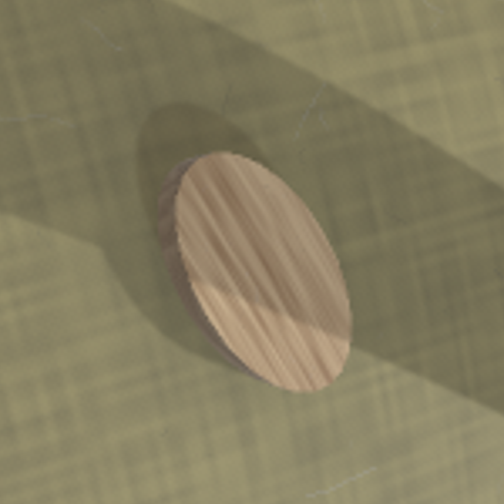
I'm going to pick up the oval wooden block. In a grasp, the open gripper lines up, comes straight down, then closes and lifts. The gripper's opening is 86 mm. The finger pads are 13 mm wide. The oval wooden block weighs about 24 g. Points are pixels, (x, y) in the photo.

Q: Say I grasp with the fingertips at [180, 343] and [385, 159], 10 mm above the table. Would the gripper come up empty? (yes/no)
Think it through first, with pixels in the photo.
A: Way in: clear.
The fingers overlap it by 6 mm from their tips.
Width at the pads: 43 mm
Once gripped, the pads press on it head-on.
Weight: about 24 g
Center of mass: [256, 273], 0 mm horizontally from the middle of where it's gripped
The pads can hold that.
Answer: no
